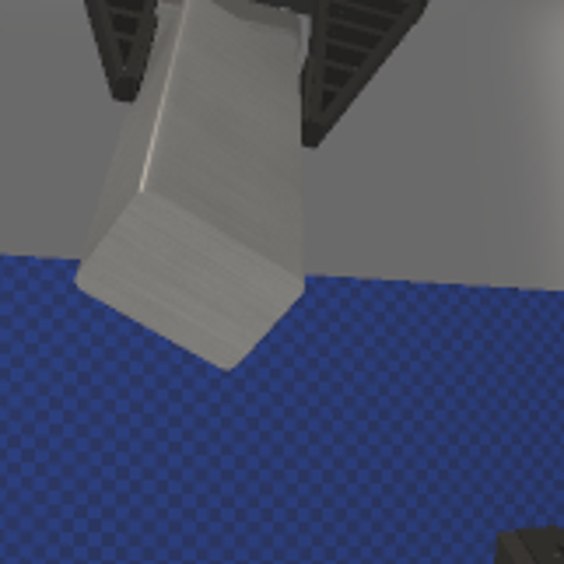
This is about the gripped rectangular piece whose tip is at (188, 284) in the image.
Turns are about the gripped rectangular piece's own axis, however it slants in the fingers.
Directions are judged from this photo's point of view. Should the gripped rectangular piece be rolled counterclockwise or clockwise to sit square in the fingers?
Counterclockwise
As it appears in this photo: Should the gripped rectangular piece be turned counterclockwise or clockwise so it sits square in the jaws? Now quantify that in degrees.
20 deg counterclockwise
